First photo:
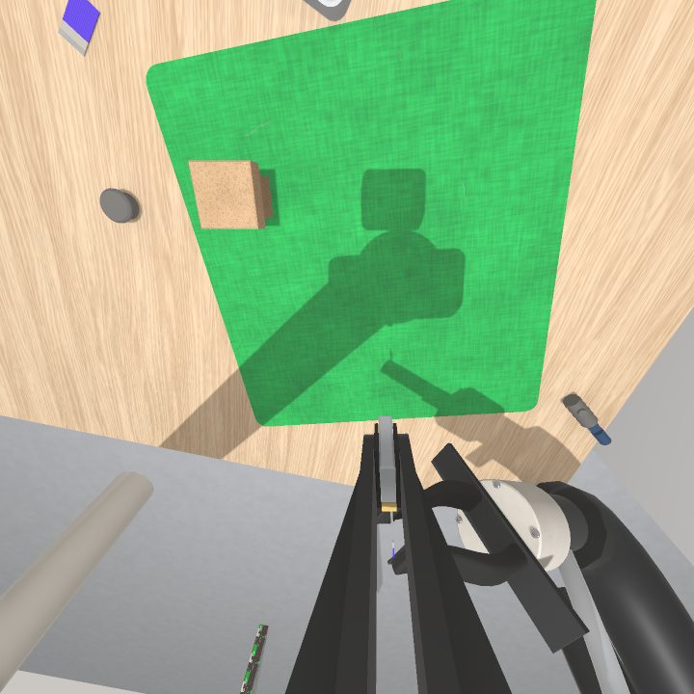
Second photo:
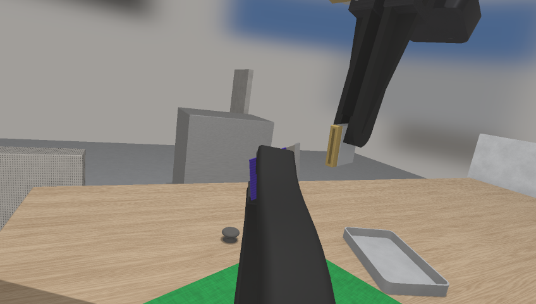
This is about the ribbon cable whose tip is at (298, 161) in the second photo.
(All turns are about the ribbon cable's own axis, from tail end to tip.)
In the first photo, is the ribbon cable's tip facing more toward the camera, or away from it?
Toward
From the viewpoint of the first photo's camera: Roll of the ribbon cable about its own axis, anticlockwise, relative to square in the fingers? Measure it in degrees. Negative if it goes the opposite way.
-22.1
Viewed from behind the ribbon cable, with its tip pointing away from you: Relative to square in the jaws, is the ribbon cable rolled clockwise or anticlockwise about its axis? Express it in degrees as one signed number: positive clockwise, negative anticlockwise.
-22.1
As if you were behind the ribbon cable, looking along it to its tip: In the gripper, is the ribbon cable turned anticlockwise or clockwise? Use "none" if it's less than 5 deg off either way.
Anticlockwise
